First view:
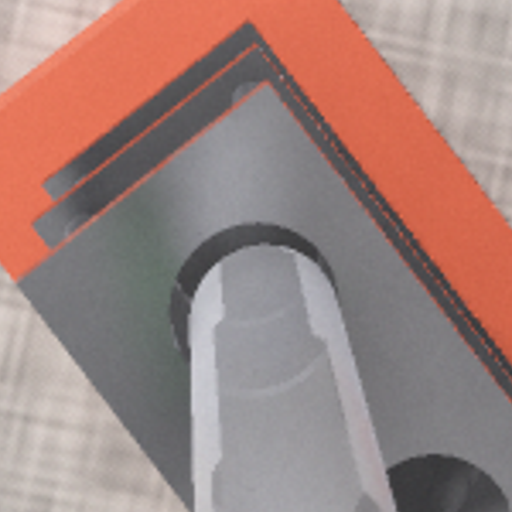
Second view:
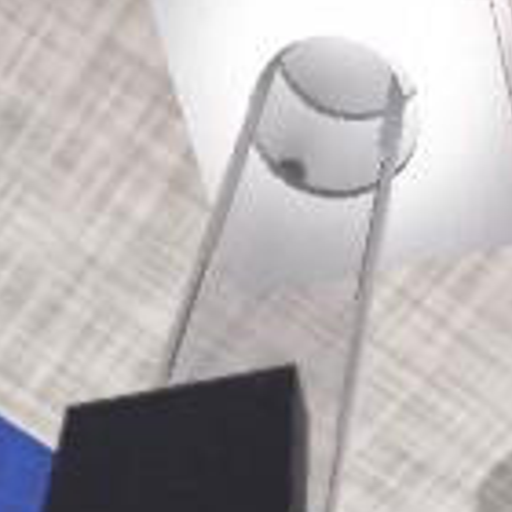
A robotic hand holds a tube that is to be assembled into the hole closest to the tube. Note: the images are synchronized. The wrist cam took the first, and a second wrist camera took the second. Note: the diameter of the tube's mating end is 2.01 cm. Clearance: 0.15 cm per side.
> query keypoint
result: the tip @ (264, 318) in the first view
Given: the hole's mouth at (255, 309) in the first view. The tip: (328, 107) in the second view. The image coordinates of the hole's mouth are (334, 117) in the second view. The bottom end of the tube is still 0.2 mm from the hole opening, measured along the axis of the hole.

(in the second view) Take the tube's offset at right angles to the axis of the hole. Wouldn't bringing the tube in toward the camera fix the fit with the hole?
No
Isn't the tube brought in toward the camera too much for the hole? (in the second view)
Yes
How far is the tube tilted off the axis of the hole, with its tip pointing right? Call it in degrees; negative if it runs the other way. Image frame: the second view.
0
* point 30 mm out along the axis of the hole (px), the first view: (268, 395)
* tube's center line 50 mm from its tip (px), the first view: (288, 477)
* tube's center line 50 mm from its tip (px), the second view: (282, 284)
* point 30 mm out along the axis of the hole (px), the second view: (308, 215)
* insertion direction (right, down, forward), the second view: [0.15, -0.57, 0.81]
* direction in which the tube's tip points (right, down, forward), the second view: [0.14, -0.57, 0.81]
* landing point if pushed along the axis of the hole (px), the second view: (329, 106)
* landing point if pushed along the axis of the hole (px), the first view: (264, 317)
